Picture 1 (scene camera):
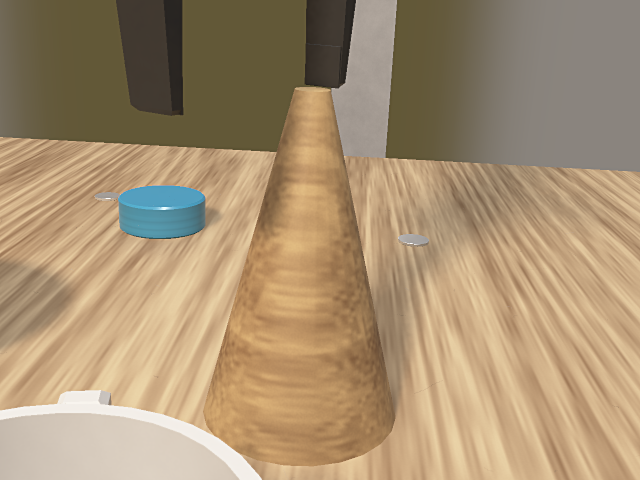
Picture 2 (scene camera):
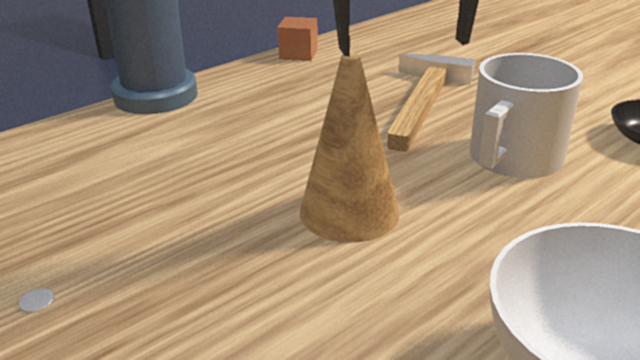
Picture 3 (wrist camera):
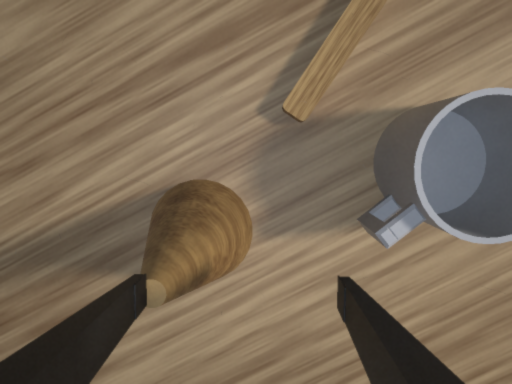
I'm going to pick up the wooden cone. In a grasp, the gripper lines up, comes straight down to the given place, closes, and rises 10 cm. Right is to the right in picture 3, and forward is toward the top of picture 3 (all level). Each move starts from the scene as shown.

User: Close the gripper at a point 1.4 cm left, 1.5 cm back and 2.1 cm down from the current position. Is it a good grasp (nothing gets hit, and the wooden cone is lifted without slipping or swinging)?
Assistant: No.

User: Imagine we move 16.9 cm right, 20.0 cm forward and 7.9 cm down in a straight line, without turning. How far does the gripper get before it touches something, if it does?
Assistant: About 0.4 cm

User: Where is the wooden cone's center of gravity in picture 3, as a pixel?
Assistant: (191, 242)
